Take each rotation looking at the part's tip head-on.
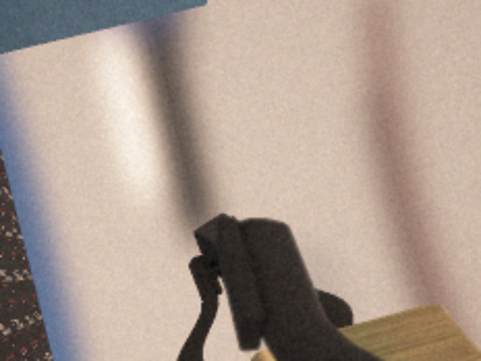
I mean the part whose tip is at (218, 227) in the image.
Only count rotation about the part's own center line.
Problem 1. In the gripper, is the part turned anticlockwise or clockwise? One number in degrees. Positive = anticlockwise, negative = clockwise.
+22
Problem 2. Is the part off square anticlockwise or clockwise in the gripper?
Anticlockwise
